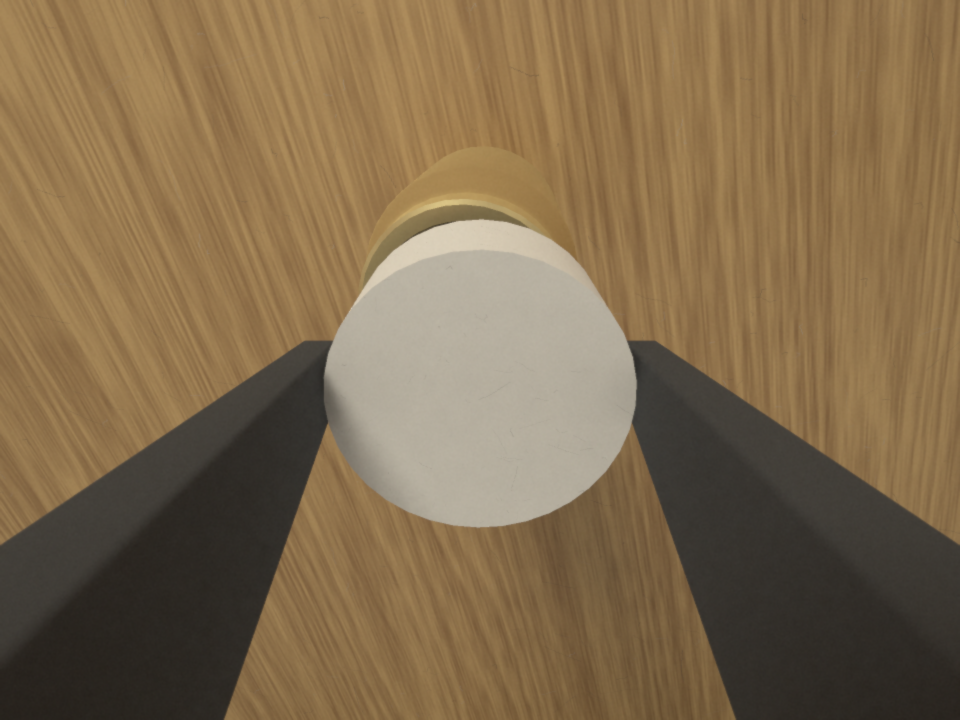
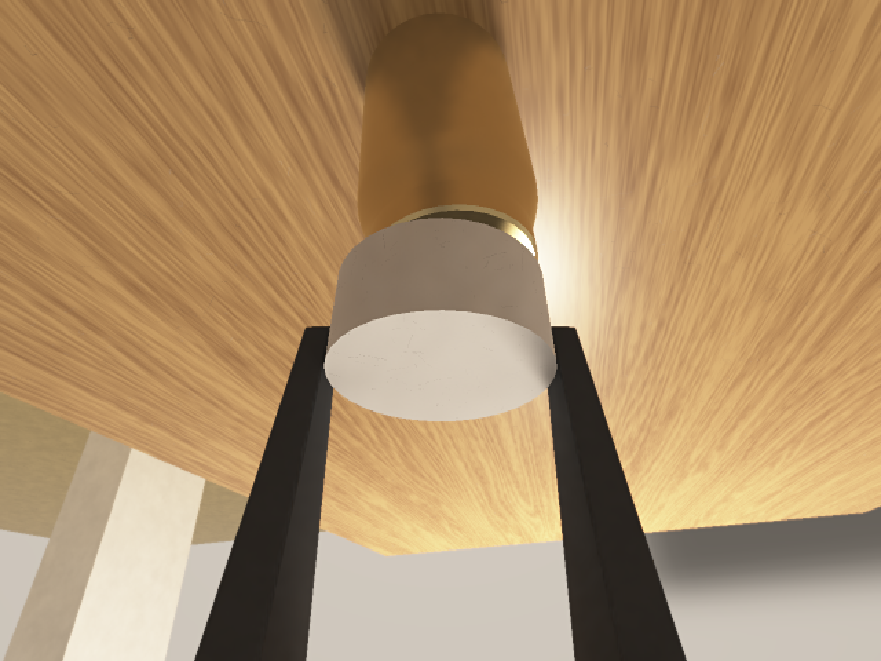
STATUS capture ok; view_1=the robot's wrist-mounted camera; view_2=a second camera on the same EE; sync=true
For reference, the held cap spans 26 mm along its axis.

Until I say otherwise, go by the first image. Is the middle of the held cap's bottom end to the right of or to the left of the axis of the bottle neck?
right
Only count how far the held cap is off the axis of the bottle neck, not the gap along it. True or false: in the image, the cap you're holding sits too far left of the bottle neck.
False
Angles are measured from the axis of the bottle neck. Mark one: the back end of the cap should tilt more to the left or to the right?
left
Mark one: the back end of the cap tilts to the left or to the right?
right
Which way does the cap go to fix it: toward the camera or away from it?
Toward the camera, 3.9 mm.
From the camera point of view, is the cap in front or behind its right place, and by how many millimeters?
Behind, 3.9 mm
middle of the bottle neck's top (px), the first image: (464,310)
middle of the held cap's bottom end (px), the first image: (480,347)
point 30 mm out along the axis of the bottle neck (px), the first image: (452,363)
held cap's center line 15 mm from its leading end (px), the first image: (480,377)
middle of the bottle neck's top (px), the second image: (453,273)
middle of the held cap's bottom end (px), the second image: (440,293)
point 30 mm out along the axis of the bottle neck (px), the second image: (460,360)
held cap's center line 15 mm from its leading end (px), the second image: (440,339)
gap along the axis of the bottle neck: 11.1 mm
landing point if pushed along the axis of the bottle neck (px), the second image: (438,263)
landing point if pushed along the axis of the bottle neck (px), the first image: (482,329)
